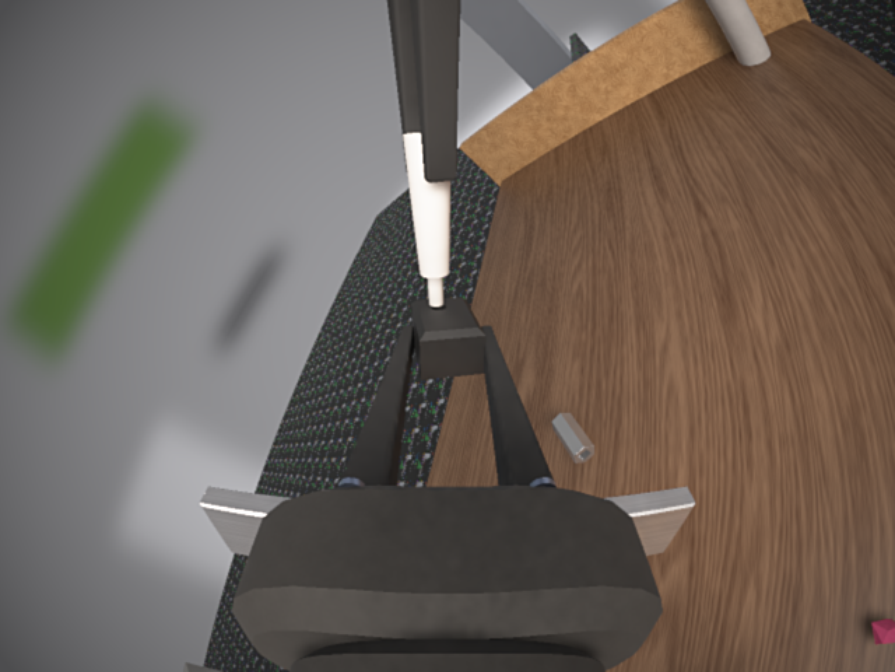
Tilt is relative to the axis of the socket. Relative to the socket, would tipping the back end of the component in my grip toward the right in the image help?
Yes
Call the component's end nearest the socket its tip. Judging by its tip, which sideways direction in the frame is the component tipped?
Right
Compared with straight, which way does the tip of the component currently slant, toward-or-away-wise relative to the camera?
Away from the camera
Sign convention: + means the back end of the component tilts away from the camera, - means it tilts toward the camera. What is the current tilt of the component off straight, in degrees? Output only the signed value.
-2.9
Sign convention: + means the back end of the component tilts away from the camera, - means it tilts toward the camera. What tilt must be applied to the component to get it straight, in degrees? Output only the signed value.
+2.9
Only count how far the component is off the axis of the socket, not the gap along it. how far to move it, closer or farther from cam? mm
closer, 2.3 mm
